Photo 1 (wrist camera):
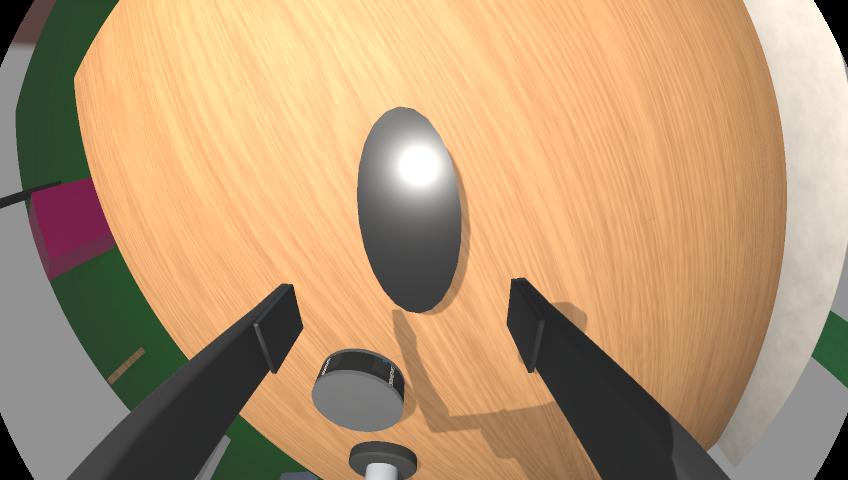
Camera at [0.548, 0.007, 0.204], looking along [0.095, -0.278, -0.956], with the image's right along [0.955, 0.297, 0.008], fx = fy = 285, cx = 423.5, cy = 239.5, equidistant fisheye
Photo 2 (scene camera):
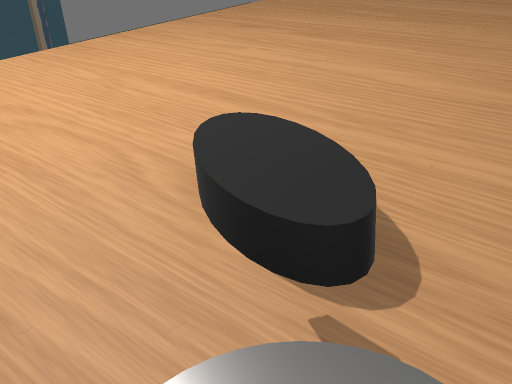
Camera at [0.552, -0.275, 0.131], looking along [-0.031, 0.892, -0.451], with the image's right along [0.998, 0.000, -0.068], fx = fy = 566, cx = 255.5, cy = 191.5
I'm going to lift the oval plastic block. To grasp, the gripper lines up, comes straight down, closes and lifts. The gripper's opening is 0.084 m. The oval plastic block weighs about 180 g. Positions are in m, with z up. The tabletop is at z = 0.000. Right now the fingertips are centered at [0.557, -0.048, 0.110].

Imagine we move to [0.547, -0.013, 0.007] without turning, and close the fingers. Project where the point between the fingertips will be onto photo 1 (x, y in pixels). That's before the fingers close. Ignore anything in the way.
[411, 182]

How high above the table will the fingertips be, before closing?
0.007 m

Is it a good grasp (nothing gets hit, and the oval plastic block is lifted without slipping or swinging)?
Yes

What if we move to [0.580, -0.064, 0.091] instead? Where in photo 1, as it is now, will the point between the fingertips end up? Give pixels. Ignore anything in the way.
[441, 327]

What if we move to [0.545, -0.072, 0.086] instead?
[366, 315]
